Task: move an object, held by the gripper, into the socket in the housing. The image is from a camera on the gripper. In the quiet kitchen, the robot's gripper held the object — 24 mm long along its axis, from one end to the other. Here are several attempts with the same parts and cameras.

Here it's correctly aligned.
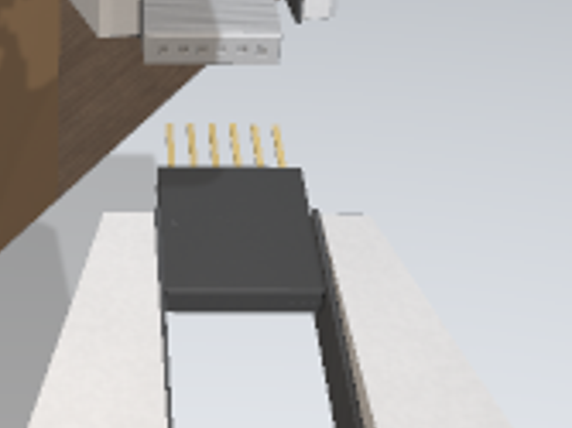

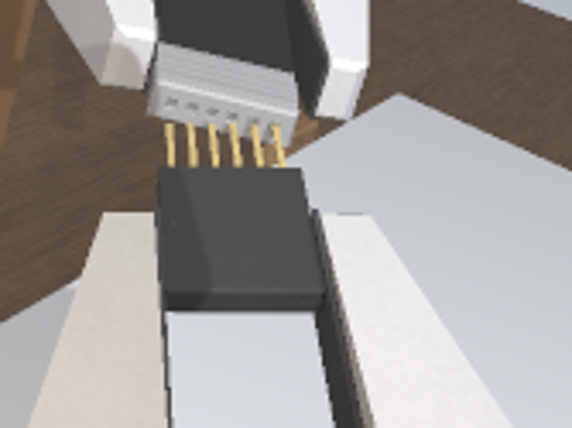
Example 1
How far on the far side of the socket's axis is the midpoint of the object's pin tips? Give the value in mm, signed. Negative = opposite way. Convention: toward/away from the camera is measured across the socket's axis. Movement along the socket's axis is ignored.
0
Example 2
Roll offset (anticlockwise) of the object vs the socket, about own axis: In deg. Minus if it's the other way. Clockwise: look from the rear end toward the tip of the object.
11
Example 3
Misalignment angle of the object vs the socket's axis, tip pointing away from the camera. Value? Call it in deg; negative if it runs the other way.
-9
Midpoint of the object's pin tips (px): (222, 126)
